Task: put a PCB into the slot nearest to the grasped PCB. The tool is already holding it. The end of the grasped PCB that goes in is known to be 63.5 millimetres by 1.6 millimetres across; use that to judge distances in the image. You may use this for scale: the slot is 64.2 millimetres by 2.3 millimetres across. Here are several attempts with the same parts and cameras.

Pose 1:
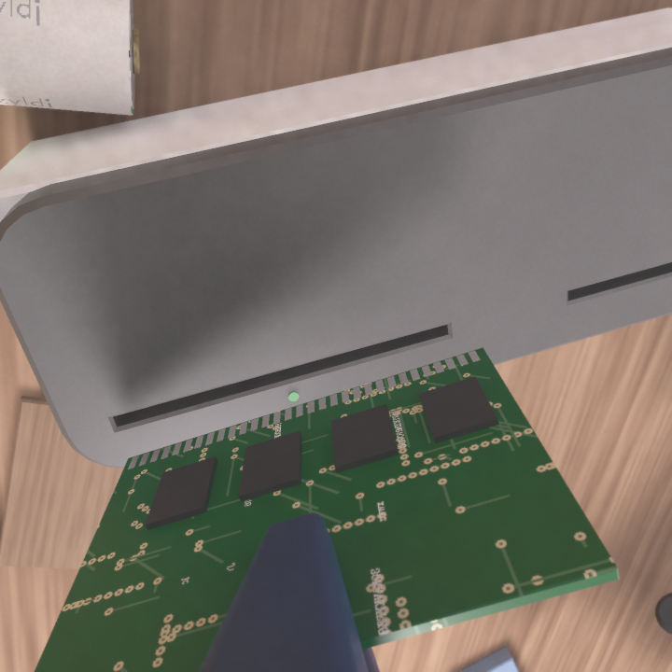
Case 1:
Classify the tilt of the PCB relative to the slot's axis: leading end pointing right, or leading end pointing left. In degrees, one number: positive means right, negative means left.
+10.7

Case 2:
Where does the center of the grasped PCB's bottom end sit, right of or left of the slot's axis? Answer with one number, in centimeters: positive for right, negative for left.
+0.03

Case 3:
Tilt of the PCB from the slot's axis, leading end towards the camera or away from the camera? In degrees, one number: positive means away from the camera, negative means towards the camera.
+5.7

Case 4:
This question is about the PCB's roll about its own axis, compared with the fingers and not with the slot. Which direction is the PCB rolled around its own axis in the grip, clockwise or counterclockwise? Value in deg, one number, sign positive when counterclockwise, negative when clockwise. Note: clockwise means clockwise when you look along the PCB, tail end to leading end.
-0.5
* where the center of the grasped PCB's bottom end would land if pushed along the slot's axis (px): (290, 375)

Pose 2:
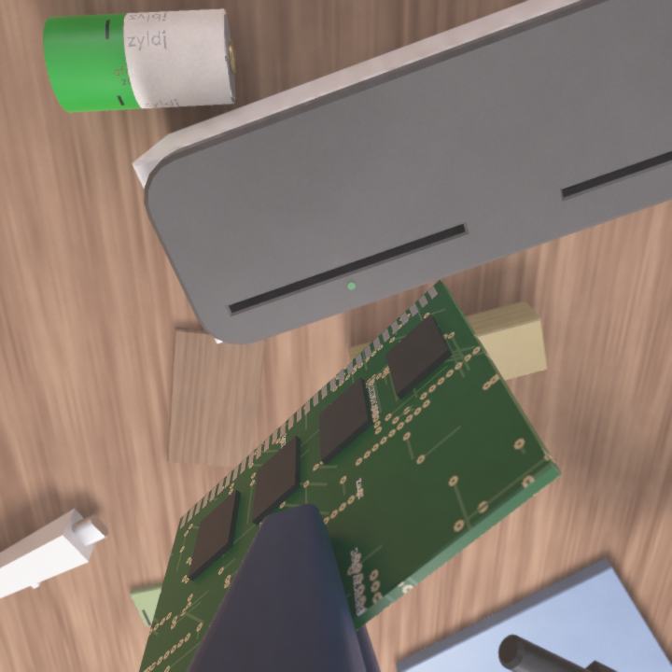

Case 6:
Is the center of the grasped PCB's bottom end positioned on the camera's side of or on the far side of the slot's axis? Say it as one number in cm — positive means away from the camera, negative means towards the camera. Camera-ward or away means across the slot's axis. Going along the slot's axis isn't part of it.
+0.17

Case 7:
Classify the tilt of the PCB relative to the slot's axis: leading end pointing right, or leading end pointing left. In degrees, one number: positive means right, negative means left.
+1.7

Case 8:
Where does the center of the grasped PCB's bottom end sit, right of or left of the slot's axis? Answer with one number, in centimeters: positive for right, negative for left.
-1.32

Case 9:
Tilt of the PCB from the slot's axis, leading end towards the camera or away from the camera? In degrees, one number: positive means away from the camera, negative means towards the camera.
+1.4

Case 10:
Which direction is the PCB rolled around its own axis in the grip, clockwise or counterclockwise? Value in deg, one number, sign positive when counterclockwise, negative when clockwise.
+26.4
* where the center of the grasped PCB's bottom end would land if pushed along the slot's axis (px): (296, 284)

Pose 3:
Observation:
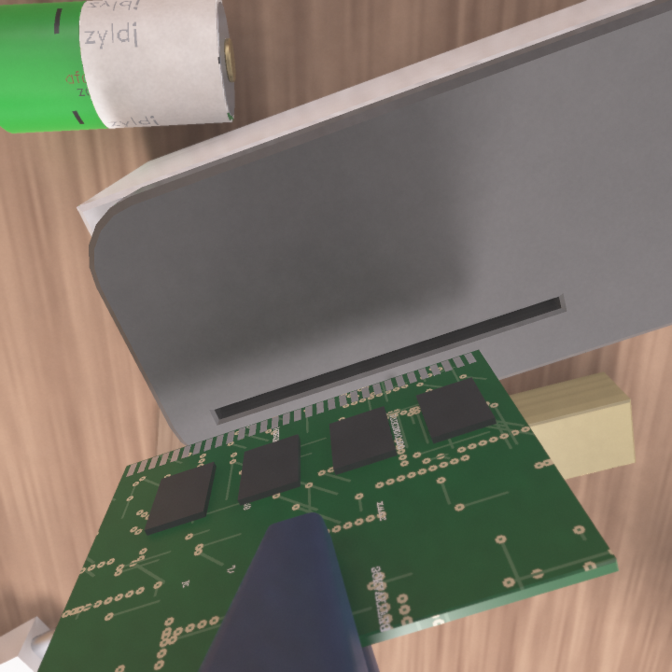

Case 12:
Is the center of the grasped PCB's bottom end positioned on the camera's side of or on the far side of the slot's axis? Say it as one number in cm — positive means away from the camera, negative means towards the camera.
+0.43

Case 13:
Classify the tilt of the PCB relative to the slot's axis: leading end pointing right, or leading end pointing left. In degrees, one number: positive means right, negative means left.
-0.5

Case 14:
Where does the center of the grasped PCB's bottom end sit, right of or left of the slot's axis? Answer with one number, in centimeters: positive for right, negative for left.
-1.57

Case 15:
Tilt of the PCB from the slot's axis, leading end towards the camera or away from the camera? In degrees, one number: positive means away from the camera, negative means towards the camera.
+0.7

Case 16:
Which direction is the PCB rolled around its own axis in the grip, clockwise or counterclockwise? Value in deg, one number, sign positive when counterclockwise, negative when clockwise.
0.0
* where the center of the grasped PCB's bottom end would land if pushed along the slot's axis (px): (300, 393)

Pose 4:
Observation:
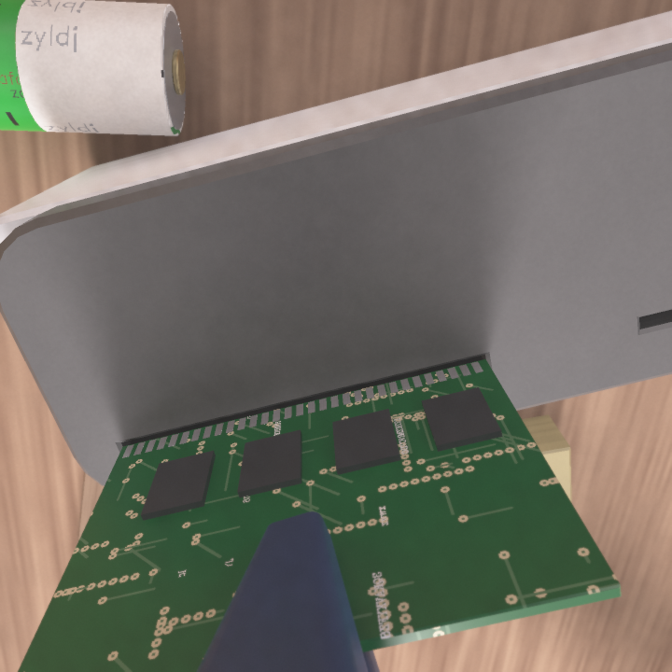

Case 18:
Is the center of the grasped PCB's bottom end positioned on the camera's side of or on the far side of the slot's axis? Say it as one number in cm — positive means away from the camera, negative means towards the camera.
0.00

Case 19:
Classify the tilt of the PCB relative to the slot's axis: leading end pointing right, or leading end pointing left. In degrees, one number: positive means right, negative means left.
0.0

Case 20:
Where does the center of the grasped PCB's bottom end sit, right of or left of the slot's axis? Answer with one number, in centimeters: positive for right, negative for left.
+0.01

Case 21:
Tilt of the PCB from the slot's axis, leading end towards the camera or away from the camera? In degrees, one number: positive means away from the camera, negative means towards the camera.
0.0

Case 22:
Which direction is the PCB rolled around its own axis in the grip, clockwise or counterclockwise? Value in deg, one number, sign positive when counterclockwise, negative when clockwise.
-4.8
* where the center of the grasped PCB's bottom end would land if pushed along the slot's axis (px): (302, 406)
